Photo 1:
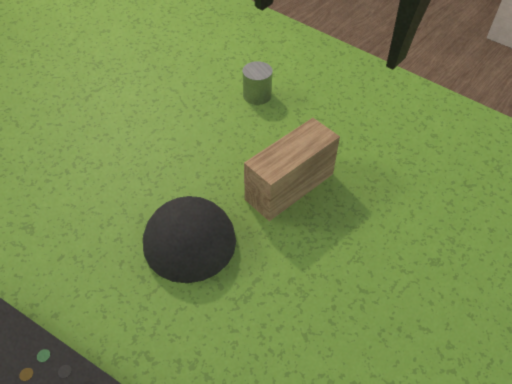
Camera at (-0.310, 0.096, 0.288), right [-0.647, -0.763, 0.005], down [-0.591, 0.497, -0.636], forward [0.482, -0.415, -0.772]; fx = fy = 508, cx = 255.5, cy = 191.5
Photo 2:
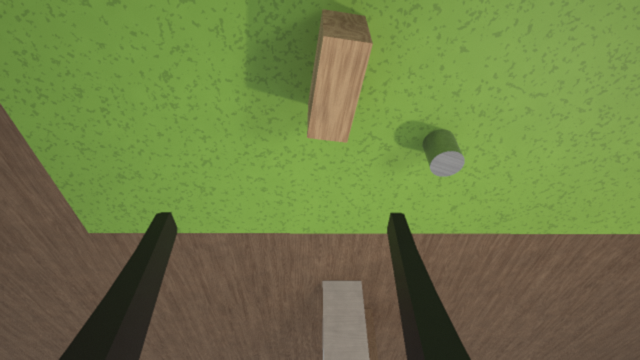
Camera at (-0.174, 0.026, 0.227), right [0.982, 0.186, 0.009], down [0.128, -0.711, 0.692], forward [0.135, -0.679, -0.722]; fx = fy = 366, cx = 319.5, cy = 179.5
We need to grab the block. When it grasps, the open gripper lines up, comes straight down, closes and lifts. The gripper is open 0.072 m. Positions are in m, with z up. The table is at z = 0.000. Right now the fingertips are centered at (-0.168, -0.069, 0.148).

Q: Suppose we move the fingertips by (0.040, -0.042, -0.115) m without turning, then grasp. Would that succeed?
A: Yes.

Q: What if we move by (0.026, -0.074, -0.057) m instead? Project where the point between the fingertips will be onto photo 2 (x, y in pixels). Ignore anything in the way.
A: (317, 231)

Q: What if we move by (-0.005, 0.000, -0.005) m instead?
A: (267, 206)

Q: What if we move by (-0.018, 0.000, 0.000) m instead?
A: (226, 213)

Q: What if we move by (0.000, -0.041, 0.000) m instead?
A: (270, 283)

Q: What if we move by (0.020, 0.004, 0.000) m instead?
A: (343, 220)

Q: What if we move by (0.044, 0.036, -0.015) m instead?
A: (437, 128)

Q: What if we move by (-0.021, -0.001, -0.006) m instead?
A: (220, 201)

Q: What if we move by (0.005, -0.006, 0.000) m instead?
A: (295, 232)
